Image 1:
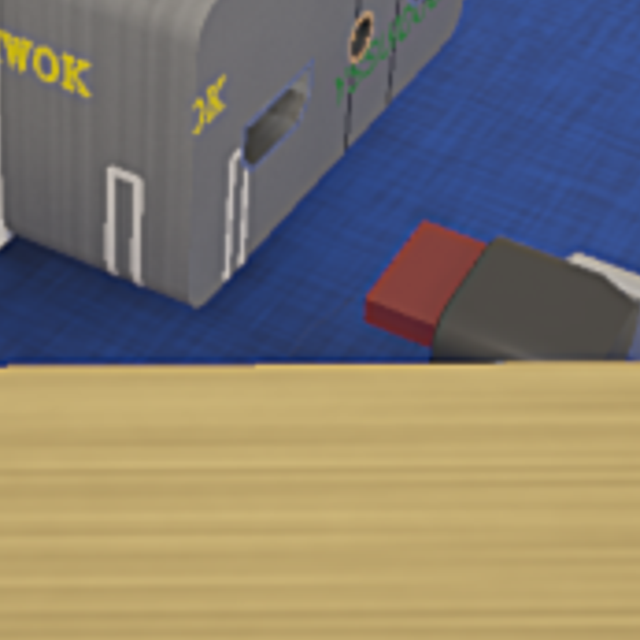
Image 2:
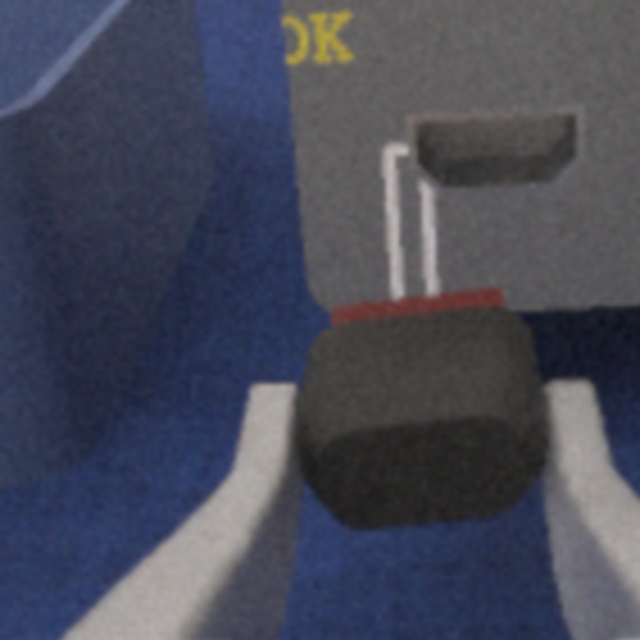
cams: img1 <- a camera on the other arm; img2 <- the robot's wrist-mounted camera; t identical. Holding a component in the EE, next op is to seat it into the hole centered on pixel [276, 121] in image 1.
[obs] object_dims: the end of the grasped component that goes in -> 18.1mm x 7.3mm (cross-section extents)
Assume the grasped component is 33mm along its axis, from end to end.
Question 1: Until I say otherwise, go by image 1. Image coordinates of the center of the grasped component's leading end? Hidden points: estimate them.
(392, 277)

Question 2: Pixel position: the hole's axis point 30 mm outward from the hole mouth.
(466, 190)

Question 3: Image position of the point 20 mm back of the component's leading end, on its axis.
(524, 328)

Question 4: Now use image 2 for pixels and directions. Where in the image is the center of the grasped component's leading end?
(421, 326)

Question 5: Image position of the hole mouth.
(496, 152)

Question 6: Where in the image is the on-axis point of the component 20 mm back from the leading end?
(422, 409)

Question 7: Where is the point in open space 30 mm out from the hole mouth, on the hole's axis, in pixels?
(510, 240)

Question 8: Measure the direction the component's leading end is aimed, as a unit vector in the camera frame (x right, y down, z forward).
[0.00, -0.47, 0.88]

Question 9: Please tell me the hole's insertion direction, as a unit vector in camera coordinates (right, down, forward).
[0.00, -0.47, 0.88]

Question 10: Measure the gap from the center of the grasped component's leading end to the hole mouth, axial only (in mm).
24.3

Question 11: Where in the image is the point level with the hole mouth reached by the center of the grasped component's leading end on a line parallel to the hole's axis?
(420, 247)

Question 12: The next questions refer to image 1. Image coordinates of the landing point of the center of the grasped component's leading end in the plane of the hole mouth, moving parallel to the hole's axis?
(240, 218)

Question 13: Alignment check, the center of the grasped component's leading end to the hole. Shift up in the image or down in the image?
up

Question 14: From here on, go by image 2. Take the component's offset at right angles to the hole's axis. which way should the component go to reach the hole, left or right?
right

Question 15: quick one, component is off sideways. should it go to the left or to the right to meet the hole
to the right
